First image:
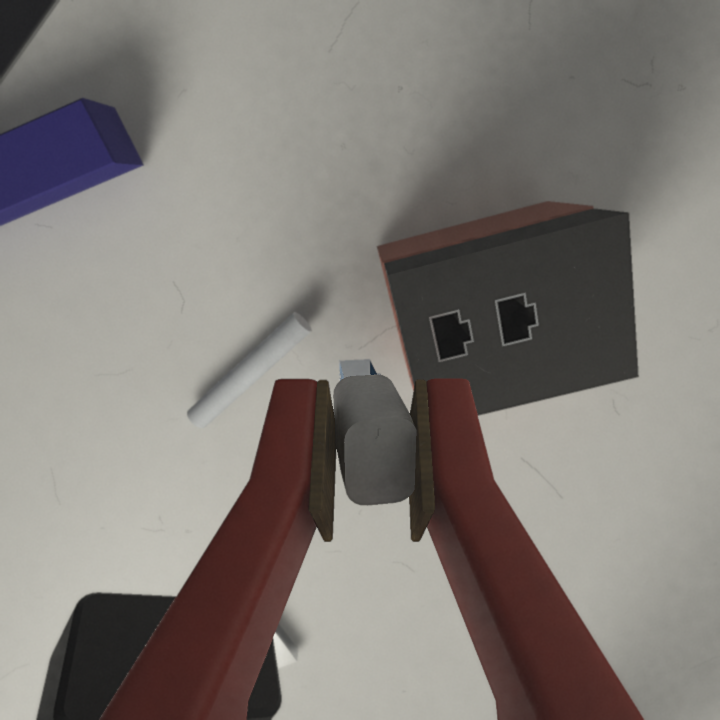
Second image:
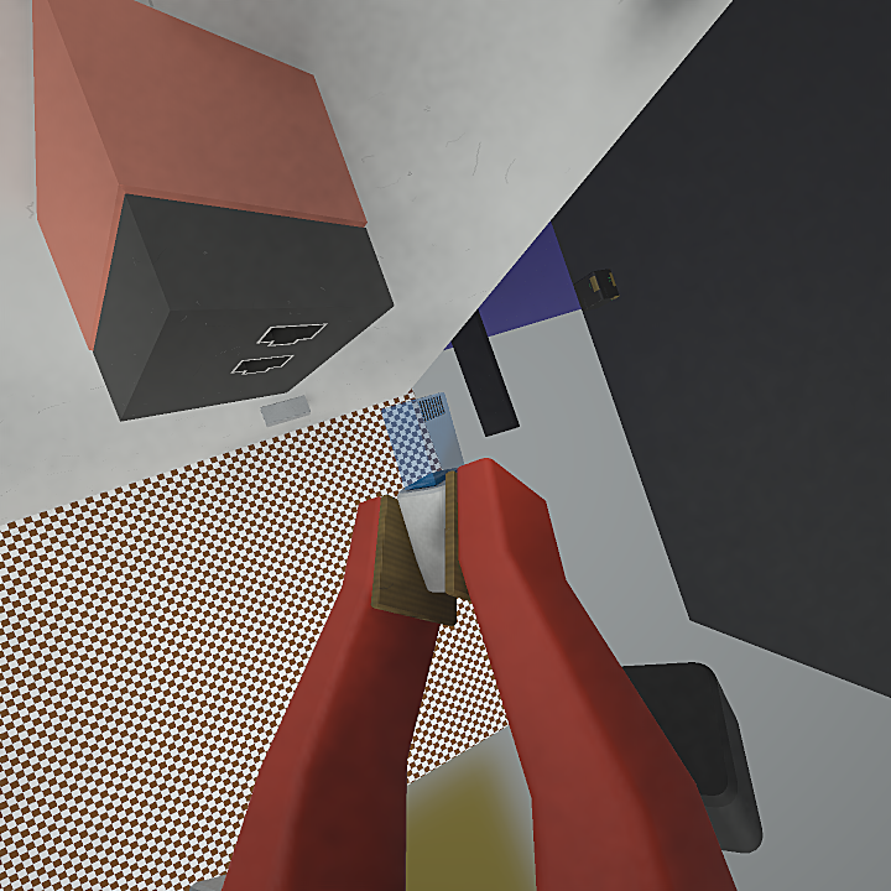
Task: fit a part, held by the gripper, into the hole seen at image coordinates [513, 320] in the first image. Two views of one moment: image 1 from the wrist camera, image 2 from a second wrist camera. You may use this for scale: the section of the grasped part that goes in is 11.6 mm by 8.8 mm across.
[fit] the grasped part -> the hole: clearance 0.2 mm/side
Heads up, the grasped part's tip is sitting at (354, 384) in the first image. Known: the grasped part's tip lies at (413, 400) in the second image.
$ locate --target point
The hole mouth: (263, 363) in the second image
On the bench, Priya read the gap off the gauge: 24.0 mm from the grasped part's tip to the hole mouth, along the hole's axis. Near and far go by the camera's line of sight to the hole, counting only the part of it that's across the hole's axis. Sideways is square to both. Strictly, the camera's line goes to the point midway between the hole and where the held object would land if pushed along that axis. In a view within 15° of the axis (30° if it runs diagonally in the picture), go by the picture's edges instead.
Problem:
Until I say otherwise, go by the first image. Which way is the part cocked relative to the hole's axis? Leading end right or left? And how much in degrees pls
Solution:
left, 7°
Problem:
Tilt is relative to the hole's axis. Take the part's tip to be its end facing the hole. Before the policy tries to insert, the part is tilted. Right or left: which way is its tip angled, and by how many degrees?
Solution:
Left, 7 degrees
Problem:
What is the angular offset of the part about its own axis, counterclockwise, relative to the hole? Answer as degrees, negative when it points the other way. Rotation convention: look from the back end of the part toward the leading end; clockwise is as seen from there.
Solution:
-14
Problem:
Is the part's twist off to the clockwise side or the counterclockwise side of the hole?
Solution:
clockwise
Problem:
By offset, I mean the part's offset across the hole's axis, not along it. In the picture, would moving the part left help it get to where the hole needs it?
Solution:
No
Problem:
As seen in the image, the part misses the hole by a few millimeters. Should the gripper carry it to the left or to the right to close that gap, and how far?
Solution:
To the right, 40.4 mm
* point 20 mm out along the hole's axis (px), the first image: (541, 344)
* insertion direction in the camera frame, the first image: [-0.03, -0.35, 0.94]
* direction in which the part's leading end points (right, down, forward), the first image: [-0.15, -0.29, 0.94]
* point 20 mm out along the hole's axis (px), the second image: (292, 441)
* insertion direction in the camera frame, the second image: [-0.34, -0.94, -0.04]
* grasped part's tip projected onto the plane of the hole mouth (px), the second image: (366, 272)
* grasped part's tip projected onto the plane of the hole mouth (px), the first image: (354, 348)
